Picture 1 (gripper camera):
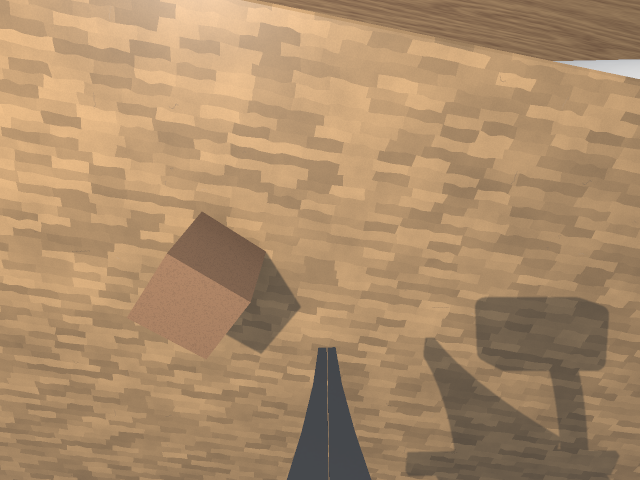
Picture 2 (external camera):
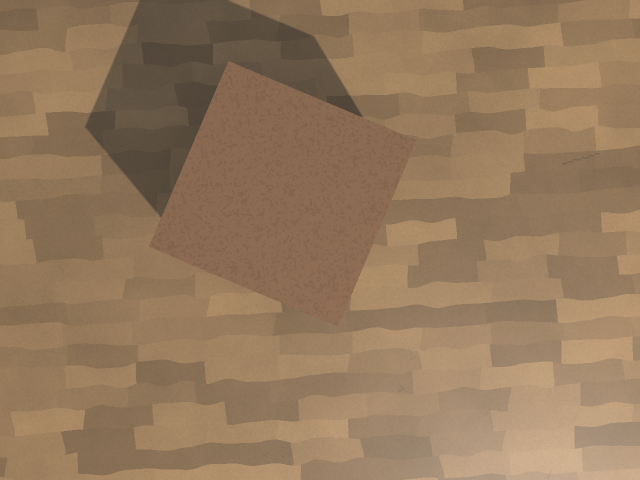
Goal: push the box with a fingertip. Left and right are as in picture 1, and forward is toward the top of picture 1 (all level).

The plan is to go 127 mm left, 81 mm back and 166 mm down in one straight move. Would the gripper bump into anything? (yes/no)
yes
